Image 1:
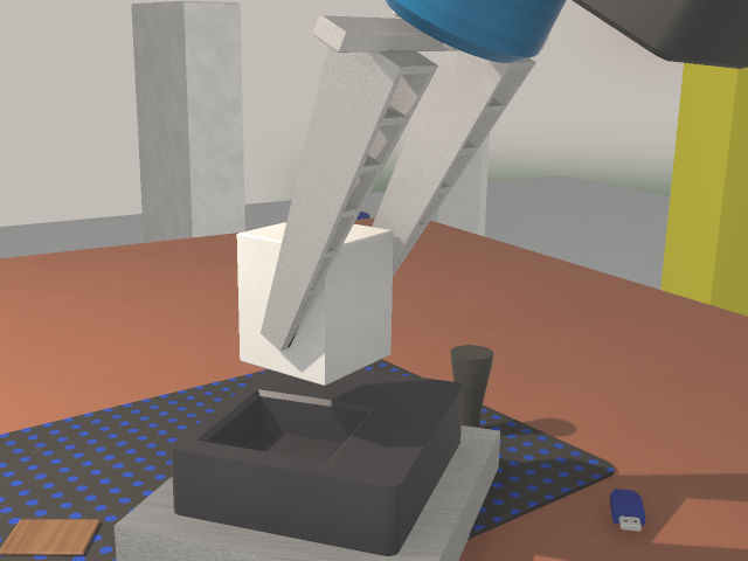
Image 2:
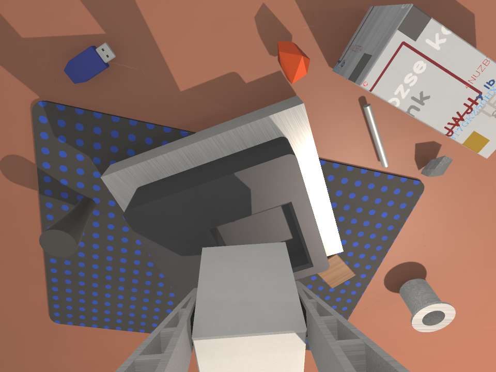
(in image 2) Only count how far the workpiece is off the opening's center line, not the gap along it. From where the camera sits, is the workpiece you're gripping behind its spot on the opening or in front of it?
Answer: In front

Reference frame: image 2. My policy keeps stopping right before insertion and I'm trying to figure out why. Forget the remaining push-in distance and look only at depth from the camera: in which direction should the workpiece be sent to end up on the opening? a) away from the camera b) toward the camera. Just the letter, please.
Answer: a

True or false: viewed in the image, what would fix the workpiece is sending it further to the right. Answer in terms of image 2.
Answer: True

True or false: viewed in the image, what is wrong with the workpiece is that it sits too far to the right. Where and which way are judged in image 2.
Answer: False

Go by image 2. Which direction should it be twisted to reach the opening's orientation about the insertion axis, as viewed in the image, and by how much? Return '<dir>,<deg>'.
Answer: counterclockwise,17

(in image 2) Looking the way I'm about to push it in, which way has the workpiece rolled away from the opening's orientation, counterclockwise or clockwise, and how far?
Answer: Clockwise, 17°.

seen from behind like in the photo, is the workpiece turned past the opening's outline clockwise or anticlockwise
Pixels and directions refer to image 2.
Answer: clockwise
